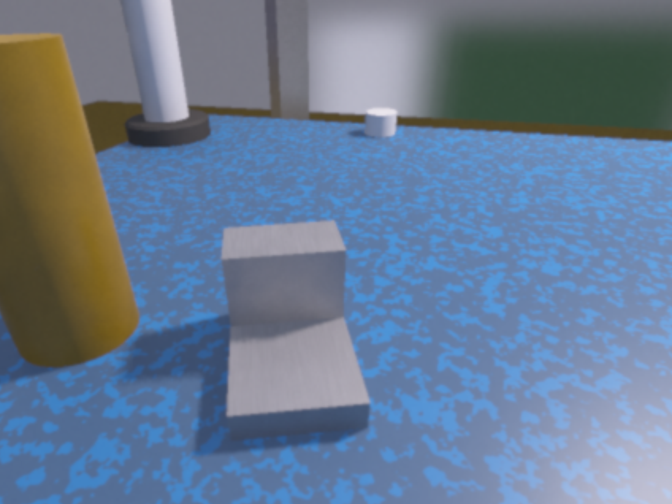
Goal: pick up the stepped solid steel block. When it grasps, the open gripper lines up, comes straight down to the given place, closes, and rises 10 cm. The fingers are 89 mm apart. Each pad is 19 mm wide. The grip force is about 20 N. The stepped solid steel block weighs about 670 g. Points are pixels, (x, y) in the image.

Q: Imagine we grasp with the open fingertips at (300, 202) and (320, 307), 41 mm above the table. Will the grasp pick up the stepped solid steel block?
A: Yes
